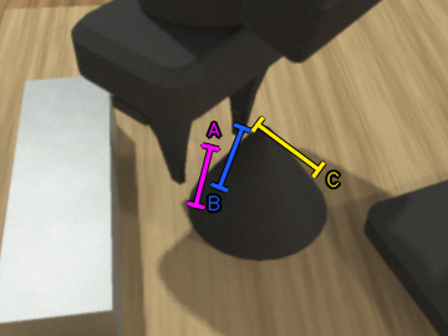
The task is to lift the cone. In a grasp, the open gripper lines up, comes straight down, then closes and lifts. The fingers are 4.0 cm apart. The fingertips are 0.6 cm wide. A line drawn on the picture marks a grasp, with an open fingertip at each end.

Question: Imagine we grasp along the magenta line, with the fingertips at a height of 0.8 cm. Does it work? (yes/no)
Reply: no
